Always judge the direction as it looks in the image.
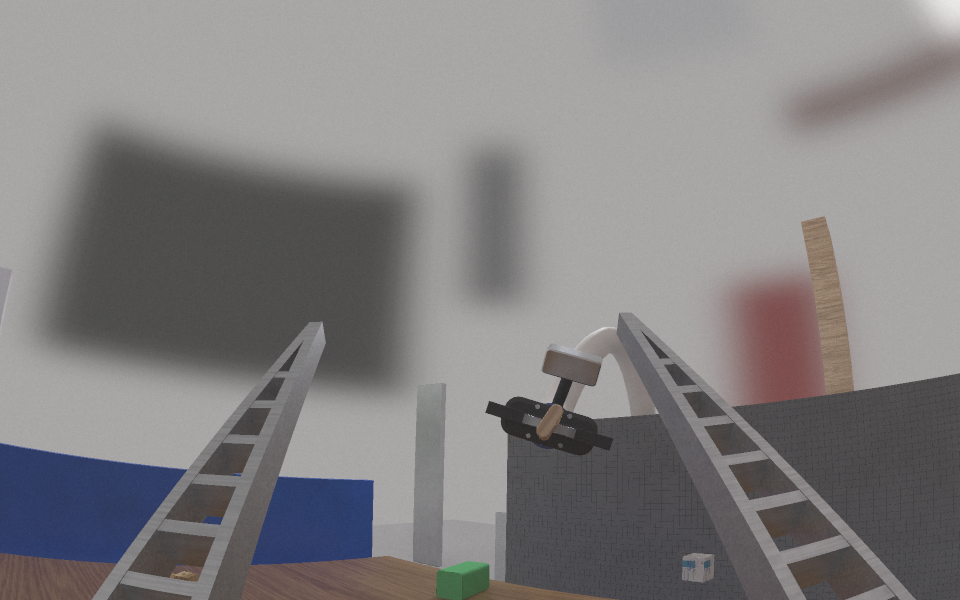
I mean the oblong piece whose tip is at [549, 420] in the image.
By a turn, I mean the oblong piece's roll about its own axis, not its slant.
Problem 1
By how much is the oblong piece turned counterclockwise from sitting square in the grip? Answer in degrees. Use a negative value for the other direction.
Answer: -17
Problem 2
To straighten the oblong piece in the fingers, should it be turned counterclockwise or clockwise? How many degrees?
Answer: counterclockwise, 17°
